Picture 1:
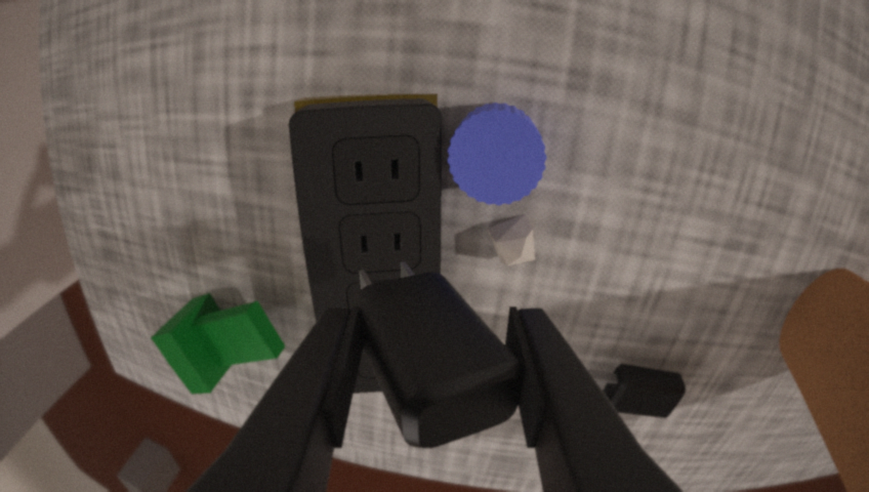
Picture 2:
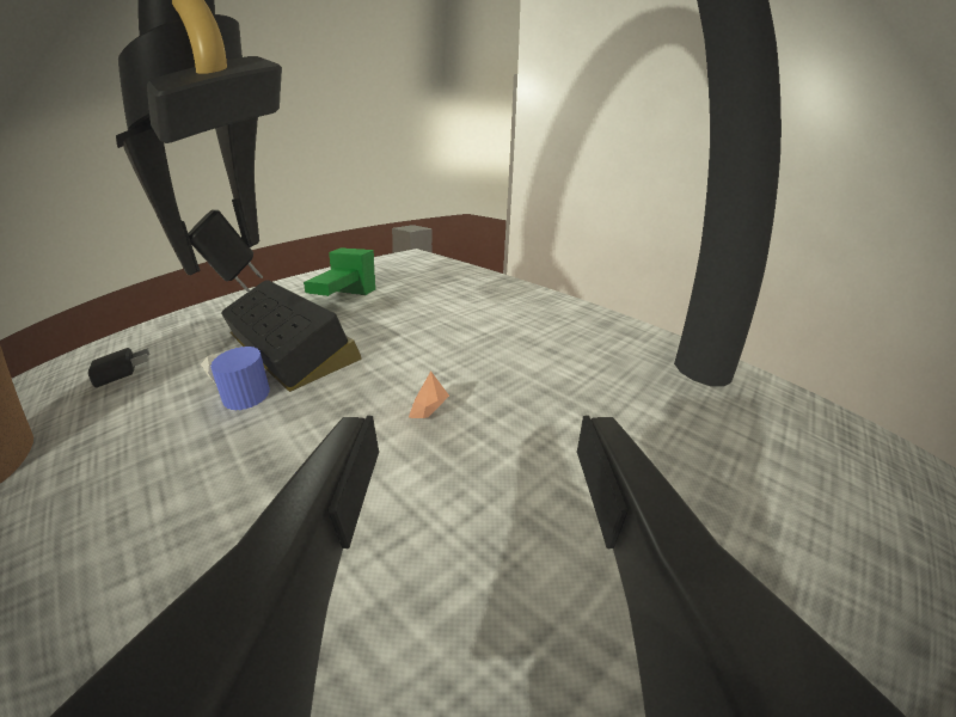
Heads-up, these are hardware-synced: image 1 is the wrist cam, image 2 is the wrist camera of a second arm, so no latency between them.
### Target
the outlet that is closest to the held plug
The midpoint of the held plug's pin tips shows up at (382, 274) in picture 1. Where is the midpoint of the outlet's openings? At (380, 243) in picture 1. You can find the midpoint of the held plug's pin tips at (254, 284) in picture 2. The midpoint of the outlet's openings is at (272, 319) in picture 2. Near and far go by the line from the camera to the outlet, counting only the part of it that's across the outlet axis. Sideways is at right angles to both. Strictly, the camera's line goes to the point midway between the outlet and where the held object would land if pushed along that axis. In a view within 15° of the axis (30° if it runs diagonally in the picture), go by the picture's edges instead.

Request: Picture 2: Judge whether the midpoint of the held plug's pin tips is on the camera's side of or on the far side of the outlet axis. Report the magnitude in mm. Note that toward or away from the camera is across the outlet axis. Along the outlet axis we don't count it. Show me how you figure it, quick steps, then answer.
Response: Picture 2: leading end at (254, 284), outlet at (272, 319)
Picture 1: leading end at (382, 274), outlet at (380, 243)
Let g be the gap along the axis, d the offset away from picture 2's camera, and s the offset to the right in picture 2
s ≈ 1.0 mm
In picture 2 it looks 27.2 mm out along the axis: 0.91 g + 0.42 d = 27.2
In picture 1 it looks 9.3 mm out along the axis: 0.42 g + 0.89 d - 0.18 s = 9.3
Solving: g = 31.9 mm, d = -4.4 mm
Answer: 4.4 mm to the camera's side
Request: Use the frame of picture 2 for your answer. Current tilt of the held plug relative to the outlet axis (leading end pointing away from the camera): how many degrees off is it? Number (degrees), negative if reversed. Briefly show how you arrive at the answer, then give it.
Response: If it were straight, the held plug would be seen about 71° from end-on
It's seen about 69° from end-on
Its back end leans 71 - 69 = 2° towards the camera, so its leading end points away from the camera
Answer: 2
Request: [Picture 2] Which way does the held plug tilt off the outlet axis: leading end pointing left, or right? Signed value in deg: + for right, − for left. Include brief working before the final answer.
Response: Leading end at (254, 284)
50 mm back along its center line: (208, 231)
If it were straight, that would be at (224, 219)
The difference has a component of 19.5 px left
At about 1.58 px/mm, that's 19.5 / 1.58 = 12.3 mm
Its back end leans asin(12.3 / 50) = 14° that way, so its leading end points right
Answer: 14
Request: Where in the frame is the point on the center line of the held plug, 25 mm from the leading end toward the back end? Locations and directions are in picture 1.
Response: (411, 321)
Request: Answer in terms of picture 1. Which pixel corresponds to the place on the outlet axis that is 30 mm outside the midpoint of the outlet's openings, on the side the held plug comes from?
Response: (383, 284)
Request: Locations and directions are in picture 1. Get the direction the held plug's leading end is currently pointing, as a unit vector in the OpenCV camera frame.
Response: [-0.39, -0.41, 0.83]
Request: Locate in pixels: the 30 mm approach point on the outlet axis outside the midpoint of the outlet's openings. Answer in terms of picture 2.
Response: (254, 285)
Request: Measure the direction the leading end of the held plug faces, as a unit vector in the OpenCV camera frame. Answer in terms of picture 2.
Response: [0.31, 0.56, 0.77]
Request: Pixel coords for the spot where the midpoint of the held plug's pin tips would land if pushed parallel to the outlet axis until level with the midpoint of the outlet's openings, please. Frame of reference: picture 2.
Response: (274, 321)
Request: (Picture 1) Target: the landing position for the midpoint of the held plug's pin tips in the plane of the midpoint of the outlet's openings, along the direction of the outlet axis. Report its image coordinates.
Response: (379, 231)
